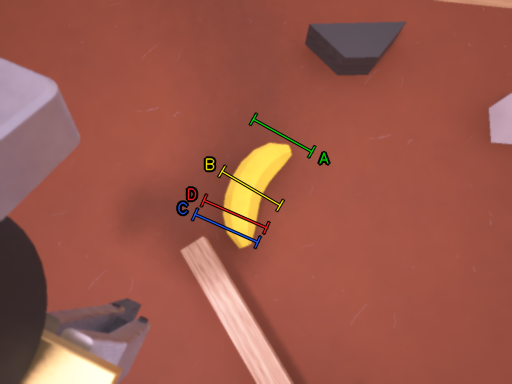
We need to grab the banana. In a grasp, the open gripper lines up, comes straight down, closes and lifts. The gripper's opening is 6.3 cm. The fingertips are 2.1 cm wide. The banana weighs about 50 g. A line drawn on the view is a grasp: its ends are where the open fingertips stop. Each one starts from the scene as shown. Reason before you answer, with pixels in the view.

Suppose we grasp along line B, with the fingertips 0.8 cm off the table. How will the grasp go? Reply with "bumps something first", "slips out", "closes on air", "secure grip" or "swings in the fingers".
Open fingertips: [222, 171] and [280, 205]
Way in: clear.
The fingers overlap it by 2.0 cm from their tips.
Width at the pads: 3.3 cm
Once gripped, the pads press on it head-on.
Weight: about 50 g
Center of mass: [251, 187], 0.4 cm horizontally from the middle of where it's gripped
The pads can hold that.
Answer: secure grip

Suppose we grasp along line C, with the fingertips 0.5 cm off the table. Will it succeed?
Open fingertips: [195, 214] and [257, 242]
Way in: clear.
The fingers overlap it by 2.0 cm from their tips.
Width at the pads: 2.9 cm
Once gripped, the pads press on it about 15° from head-on.
Weight: about 50 g
Center of mass: [251, 187], 4.1 cm horizontally from the middle of where it's gripped
The pads can hold that.
Answer: Yes.

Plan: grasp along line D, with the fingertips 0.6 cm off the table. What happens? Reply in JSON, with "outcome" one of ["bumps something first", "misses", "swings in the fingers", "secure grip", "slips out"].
Open fingertips: [203, 200] and [266, 227]
Way in: clear.
The fingers overlap it by 2.1 cm from their tips.
Width at the pads: 3.4 cm
Once gripped, the pads press on it head-on.
Weight: about 50 g
Center of mass: [251, 187], 2.8 cm horizontally from the middle of where it's gripped
The pads can hold that.
Answer: {"outcome": "secure grip"}
